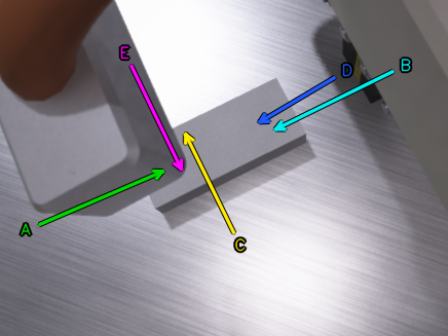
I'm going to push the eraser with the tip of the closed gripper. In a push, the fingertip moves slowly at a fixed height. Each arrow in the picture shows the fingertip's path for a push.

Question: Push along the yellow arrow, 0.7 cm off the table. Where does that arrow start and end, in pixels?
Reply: From (233, 232) to (185, 134)

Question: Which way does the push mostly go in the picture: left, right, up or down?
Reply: up

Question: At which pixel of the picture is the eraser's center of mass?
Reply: (219, 146)

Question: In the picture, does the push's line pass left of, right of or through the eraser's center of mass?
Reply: Left of it

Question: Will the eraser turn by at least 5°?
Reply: Yes.
